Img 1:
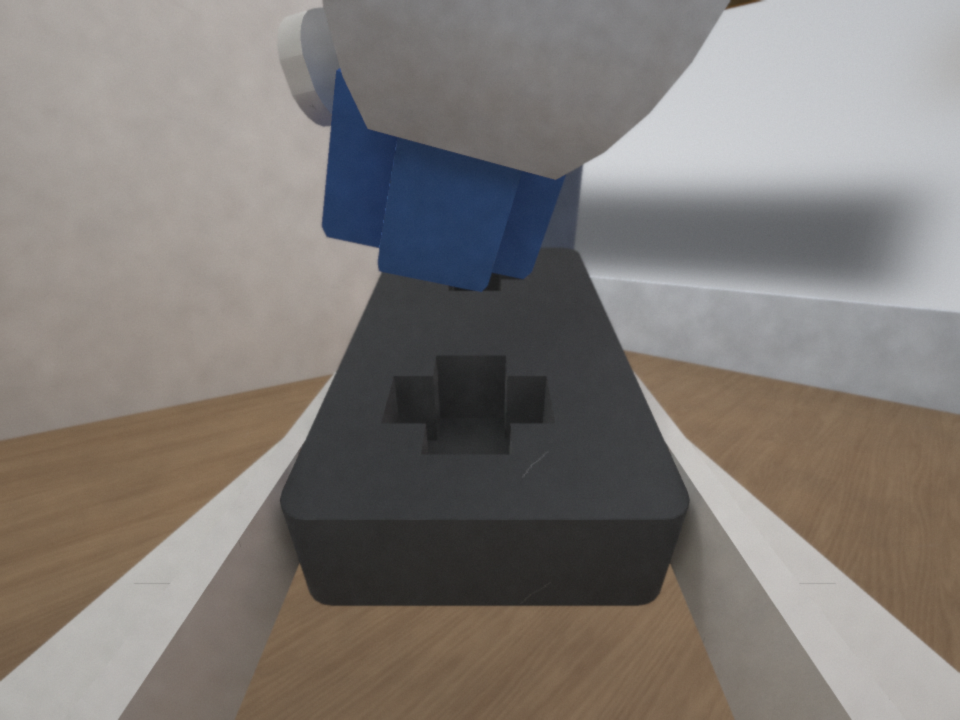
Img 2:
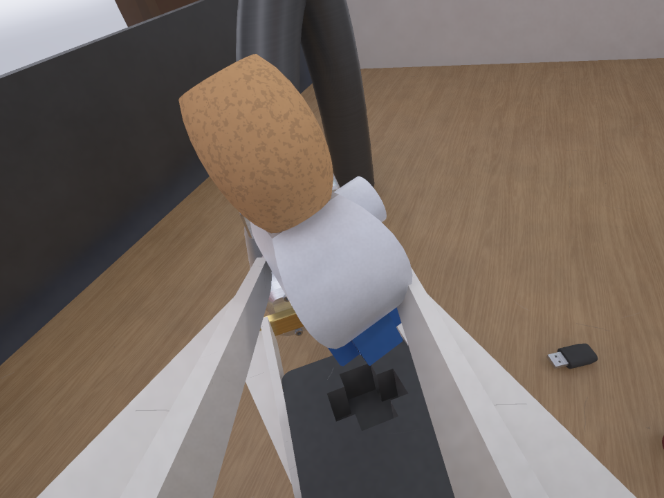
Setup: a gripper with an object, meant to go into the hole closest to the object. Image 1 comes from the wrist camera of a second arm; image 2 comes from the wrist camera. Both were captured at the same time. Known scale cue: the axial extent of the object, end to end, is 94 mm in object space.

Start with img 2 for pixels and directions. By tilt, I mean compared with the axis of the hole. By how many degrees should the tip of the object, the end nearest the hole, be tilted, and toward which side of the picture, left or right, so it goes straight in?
15° to the left
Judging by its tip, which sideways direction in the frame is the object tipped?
Right
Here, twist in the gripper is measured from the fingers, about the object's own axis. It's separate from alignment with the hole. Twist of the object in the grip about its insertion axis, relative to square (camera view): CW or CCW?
CCW
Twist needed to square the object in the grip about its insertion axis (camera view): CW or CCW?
CW
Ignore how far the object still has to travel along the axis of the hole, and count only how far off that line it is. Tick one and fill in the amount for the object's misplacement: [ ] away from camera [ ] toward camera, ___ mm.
Away from camera, 0.9 mm
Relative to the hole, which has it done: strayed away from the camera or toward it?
away
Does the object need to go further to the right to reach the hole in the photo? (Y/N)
N
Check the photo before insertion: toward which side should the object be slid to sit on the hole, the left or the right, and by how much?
The left, 5.7 mm
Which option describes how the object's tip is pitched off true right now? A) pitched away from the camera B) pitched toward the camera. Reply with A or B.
A
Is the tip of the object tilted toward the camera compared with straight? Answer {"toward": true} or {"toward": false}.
{"toward": false}
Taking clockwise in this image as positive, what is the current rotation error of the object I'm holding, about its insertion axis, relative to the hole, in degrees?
-7°
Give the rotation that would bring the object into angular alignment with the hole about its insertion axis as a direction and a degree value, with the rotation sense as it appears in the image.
clockwise 7 deg
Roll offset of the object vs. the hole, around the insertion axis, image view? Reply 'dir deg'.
ccw 7
